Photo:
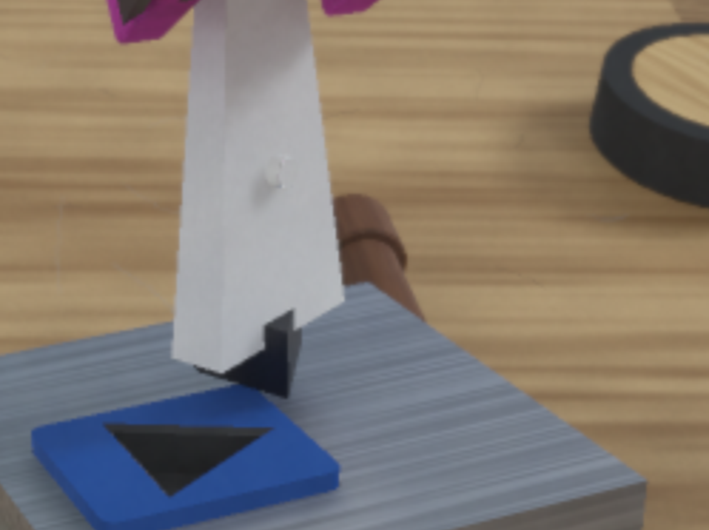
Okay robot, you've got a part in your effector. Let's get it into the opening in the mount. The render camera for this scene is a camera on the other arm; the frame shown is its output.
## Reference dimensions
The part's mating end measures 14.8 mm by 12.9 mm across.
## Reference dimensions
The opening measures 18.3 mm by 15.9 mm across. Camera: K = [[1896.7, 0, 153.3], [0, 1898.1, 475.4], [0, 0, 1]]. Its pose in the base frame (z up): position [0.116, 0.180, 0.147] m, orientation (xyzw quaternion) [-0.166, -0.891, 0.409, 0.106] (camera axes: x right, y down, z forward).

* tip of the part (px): (261, 373)
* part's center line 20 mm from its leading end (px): (257, 224)
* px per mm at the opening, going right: 8.5
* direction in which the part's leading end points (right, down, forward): [0.05, 0.88, 0.48]

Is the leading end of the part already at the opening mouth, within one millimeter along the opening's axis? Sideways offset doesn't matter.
yes
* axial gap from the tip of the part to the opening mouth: 0 mm
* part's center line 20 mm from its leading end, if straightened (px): (260, 223)
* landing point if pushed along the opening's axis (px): (261, 375)

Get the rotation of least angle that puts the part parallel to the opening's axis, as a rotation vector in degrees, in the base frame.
[0, -1, 0]

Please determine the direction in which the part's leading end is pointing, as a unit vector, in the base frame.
[-0.02, 0.22, -0.97]

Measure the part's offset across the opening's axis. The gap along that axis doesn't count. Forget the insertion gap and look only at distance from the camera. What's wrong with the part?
Too far from the camera.

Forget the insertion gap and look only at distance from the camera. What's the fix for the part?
Move it toward the camera.

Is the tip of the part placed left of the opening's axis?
no

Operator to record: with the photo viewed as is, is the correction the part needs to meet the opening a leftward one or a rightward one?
Leftward

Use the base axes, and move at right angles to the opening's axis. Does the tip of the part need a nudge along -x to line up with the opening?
no

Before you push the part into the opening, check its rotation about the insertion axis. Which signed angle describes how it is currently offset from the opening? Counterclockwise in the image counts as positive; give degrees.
+28°
